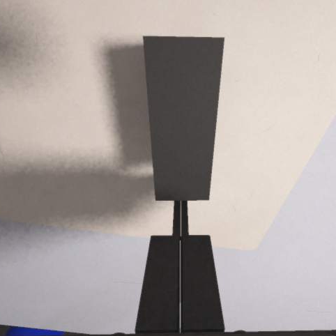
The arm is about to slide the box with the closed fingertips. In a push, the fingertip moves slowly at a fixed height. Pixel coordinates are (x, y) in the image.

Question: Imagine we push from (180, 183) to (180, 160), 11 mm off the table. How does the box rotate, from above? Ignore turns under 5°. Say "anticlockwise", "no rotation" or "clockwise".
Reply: no rotation
